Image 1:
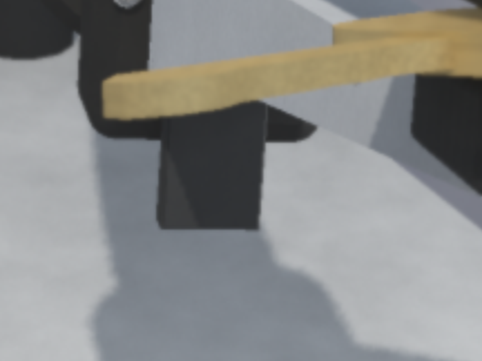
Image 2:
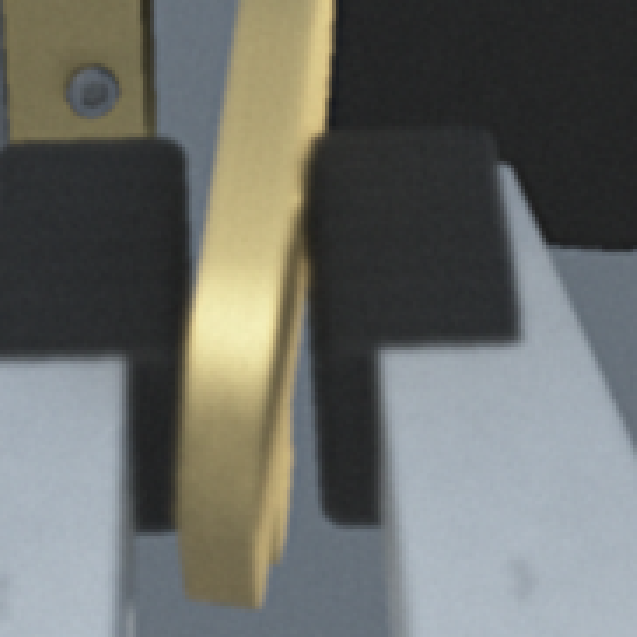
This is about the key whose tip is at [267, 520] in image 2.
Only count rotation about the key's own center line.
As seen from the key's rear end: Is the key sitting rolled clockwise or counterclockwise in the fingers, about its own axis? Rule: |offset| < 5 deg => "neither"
clockwise
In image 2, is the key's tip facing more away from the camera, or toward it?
away
